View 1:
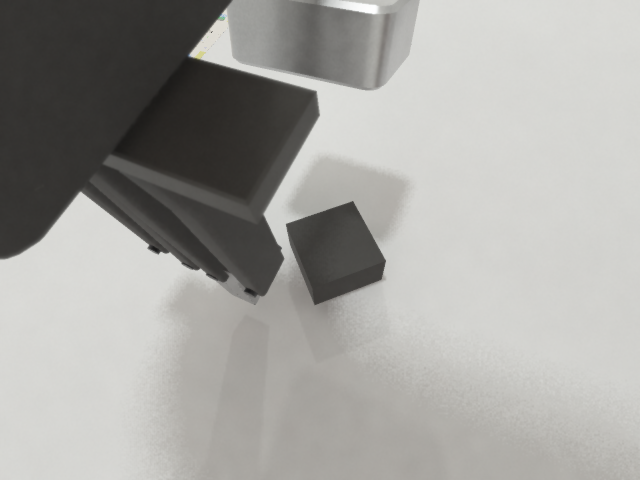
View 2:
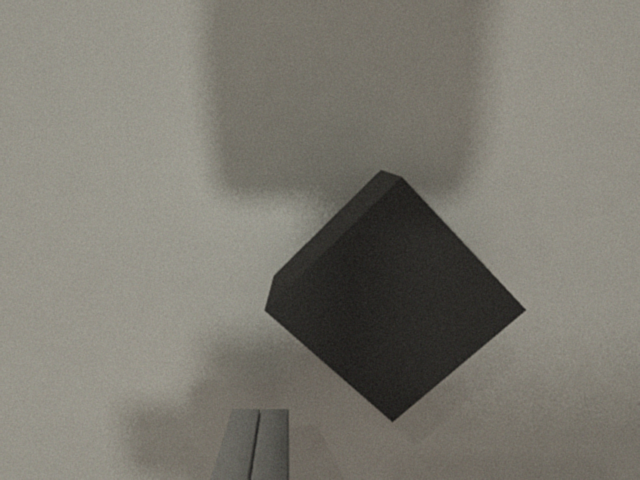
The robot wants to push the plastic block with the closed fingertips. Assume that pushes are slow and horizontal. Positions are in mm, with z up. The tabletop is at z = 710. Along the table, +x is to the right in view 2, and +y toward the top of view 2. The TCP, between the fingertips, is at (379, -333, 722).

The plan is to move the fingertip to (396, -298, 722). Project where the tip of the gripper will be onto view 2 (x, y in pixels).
(336, 289)

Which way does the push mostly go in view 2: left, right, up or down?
up

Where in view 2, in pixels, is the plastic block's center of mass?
(386, 290)

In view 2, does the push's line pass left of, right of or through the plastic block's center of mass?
Left of it

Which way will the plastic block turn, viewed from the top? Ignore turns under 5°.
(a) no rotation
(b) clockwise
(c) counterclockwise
b
